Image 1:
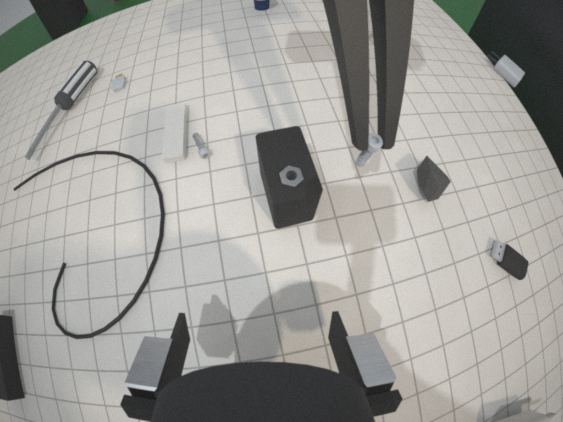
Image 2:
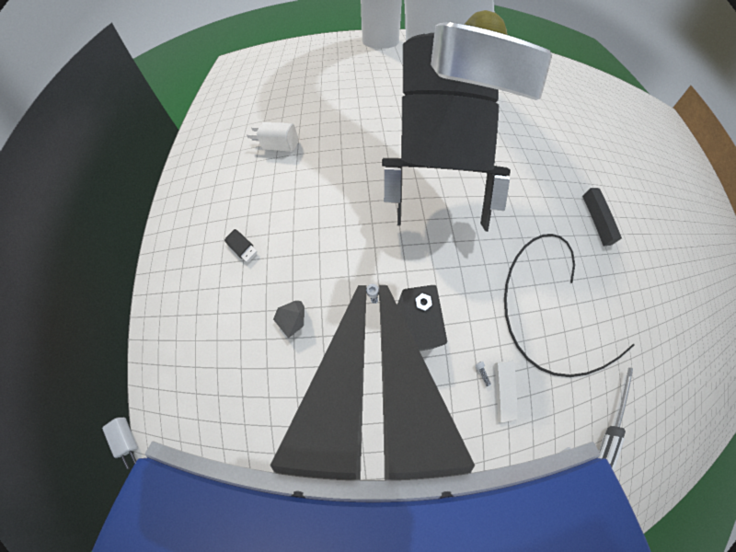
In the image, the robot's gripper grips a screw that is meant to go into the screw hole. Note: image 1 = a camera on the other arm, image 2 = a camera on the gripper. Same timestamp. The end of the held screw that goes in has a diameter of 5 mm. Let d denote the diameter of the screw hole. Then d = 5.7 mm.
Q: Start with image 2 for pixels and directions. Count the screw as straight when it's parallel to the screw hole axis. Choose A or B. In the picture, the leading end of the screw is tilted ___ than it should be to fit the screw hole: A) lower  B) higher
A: A

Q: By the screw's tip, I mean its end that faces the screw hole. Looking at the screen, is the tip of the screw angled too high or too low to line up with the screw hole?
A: Too low

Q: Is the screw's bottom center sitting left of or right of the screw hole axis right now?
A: Left

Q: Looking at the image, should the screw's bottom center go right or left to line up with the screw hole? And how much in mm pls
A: 34.2 mm right
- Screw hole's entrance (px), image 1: (291, 175)
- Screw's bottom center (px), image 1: (359, 163)
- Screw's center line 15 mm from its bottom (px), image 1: (369, 147)
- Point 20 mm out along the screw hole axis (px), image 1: (293, 153)
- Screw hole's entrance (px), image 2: (423, 301)
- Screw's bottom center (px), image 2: (374, 300)
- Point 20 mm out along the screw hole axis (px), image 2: (429, 294)
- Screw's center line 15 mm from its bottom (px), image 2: (373, 293)
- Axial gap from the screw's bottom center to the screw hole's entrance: 6.2 mm
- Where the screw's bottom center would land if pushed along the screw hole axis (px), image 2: (374, 302)
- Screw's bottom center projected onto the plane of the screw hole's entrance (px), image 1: (356, 169)
